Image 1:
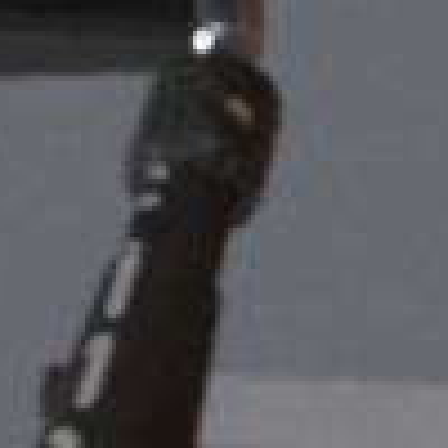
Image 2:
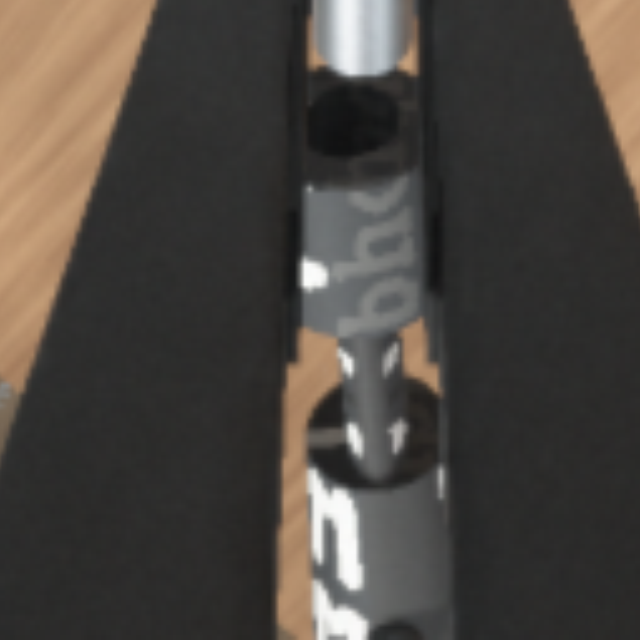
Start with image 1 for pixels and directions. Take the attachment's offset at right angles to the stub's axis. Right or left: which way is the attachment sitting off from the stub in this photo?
left
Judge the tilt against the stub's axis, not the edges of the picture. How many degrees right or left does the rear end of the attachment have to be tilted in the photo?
11° right.
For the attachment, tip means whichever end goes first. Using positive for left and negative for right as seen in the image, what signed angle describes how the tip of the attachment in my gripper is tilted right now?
-11°
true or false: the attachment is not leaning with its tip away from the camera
false
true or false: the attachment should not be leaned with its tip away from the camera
true
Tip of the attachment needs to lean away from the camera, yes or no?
No
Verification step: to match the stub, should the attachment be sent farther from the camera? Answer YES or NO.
NO
